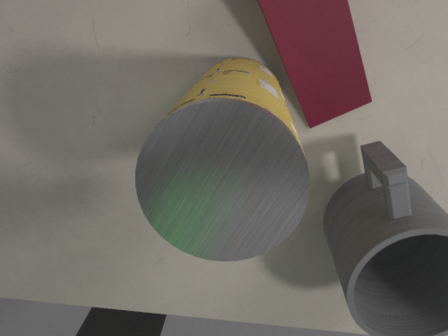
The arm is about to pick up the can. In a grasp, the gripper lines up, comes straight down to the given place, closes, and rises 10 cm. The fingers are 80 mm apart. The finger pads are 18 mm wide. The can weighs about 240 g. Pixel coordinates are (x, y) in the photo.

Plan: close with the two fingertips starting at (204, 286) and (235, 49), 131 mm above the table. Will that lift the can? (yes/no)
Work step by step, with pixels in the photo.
Way in: clear.
The fingers overlap it by 3 mm from their tips.
Width at the pads: 52 mm
Once gripped, the pads press on it head-on.
Weight: about 240 g
Center of mass: (234, 129), 2 mm horizontally from the middle of where it's gripped
The pads can hold that.
Answer: yes
